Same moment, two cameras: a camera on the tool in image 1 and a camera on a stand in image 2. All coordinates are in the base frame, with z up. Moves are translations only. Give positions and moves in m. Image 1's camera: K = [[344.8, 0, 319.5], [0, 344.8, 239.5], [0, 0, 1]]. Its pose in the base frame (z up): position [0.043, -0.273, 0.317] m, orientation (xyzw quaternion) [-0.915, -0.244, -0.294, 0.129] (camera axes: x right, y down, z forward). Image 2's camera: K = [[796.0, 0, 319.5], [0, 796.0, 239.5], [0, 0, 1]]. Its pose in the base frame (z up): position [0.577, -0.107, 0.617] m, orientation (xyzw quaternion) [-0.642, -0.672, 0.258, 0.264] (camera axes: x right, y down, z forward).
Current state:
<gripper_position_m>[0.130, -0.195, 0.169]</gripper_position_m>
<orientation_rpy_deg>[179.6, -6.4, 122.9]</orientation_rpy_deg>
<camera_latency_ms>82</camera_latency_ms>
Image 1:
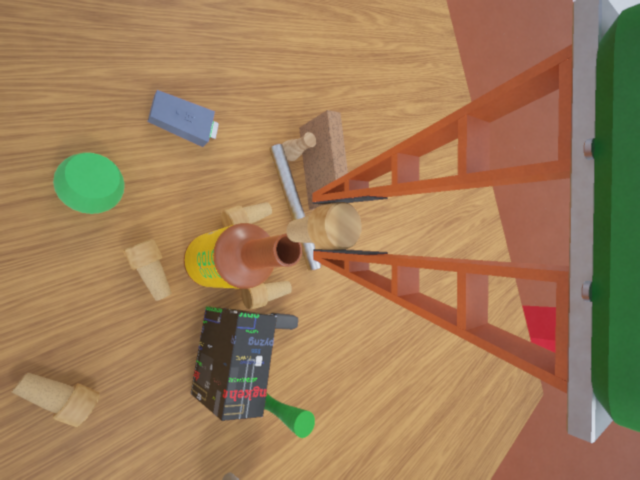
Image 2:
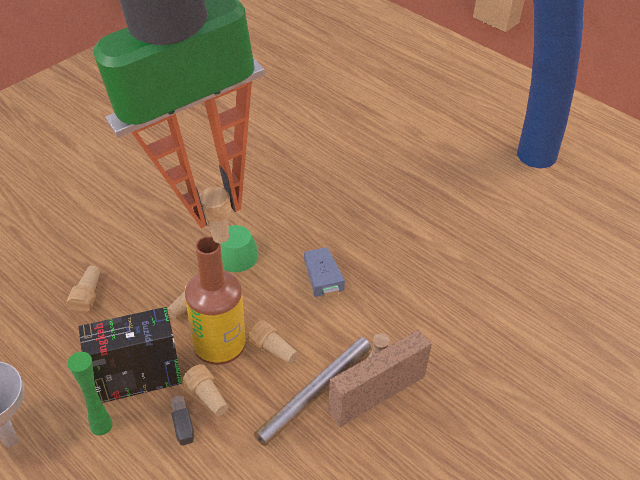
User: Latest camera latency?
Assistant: 82 ms
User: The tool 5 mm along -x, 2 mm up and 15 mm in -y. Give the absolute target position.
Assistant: [0.125, -0.210, 0.171]
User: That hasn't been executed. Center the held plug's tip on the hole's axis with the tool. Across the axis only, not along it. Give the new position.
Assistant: [0.134, -0.206, 0.169]
